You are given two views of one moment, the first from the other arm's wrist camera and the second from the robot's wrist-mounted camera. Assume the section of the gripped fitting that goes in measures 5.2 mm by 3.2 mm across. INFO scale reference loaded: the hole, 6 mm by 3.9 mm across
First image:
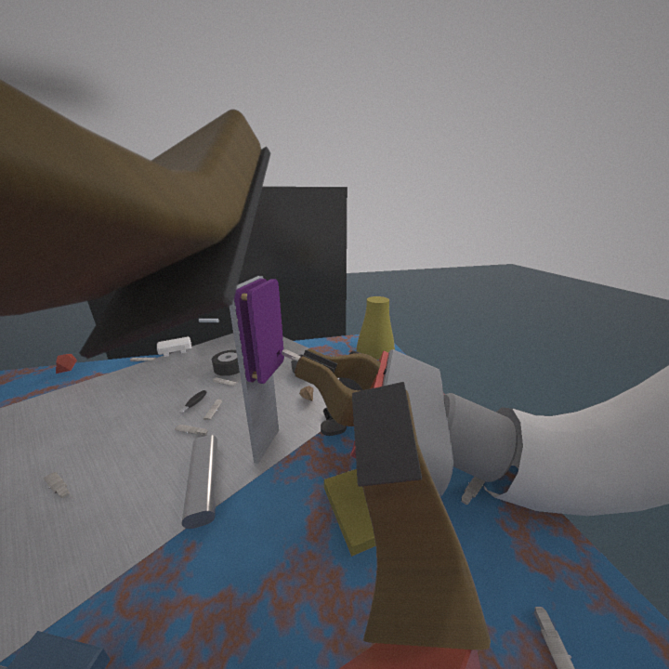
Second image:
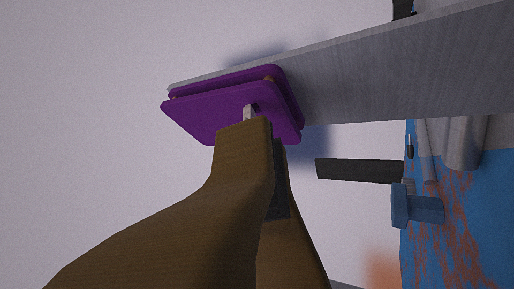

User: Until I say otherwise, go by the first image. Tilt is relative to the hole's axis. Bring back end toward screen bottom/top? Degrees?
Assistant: Toward screen top, 17°
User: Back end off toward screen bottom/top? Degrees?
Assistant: Toward screen bottom, 17°
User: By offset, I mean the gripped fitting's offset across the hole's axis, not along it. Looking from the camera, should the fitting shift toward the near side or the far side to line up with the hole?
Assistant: Near side
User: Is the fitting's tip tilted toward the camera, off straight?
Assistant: Yes.
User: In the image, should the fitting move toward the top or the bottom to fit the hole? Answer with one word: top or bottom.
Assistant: bottom
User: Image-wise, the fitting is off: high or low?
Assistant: High
